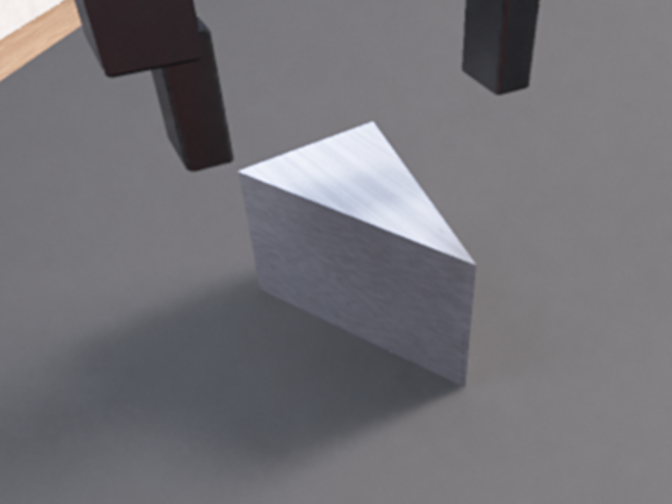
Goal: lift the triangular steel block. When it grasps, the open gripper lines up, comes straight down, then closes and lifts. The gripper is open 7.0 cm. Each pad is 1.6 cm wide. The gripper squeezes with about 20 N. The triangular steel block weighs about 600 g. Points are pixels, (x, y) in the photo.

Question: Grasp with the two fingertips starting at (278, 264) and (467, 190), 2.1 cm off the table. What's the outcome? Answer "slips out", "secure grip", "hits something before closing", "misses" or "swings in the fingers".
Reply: secure grip
